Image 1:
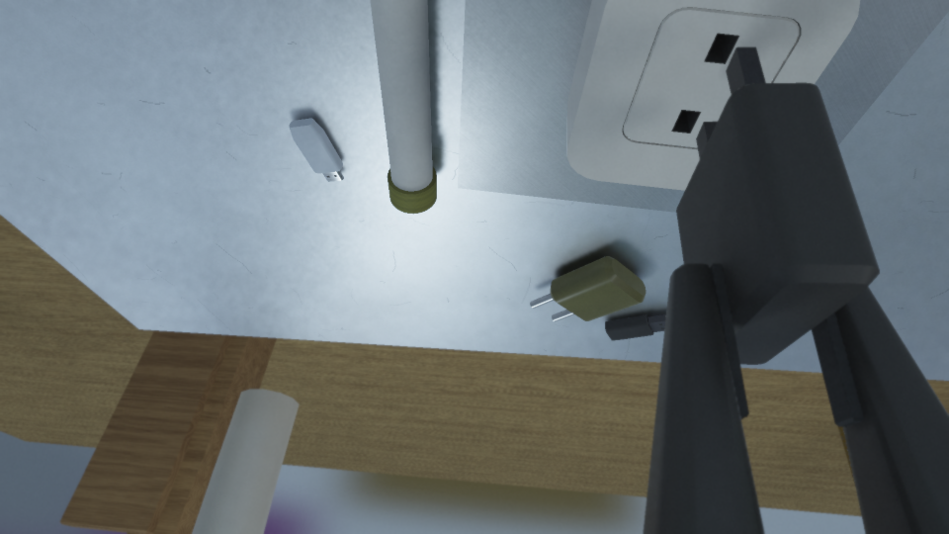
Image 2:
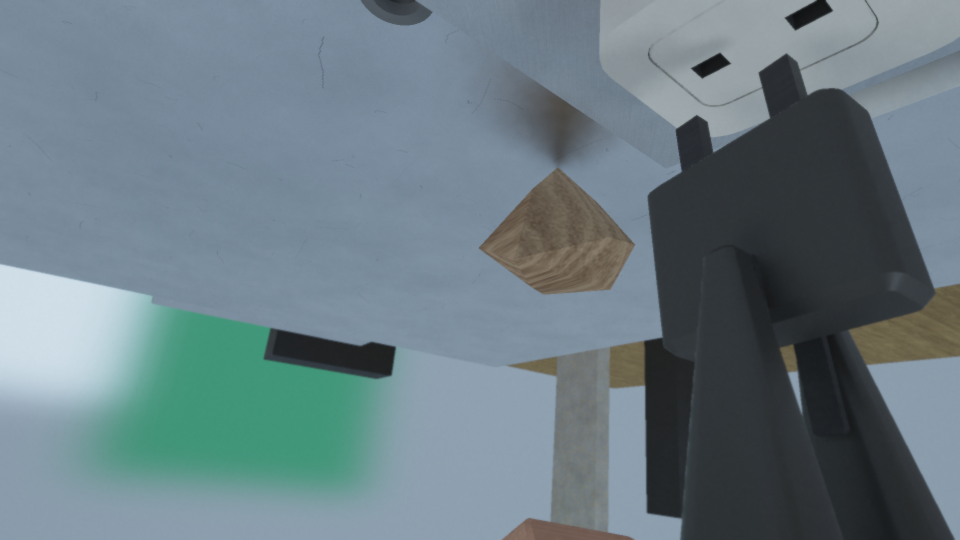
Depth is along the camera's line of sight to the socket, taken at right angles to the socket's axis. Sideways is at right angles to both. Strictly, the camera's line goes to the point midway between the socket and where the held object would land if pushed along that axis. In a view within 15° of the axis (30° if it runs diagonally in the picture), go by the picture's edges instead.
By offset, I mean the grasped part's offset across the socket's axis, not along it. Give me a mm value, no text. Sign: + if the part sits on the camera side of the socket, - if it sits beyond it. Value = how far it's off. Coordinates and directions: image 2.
-2.3

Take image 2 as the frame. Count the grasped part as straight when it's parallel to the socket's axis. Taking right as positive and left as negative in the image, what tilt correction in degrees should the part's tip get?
5°

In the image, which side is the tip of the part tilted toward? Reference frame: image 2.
Left

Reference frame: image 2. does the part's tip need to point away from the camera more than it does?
no

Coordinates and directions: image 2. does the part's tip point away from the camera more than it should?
yes

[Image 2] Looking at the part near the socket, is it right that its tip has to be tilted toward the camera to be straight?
Yes

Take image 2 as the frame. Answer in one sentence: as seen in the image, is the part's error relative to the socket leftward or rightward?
Its error is leftward.

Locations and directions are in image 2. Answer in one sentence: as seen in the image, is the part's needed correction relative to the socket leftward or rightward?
Its needed correction is rightward.

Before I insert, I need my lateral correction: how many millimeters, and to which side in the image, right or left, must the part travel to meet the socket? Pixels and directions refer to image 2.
6.2 mm, right

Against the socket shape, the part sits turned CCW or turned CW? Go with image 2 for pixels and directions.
CCW

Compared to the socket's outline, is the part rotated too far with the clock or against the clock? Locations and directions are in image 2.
against

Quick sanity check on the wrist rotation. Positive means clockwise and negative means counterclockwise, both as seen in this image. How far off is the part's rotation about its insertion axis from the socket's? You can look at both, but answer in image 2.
-7°
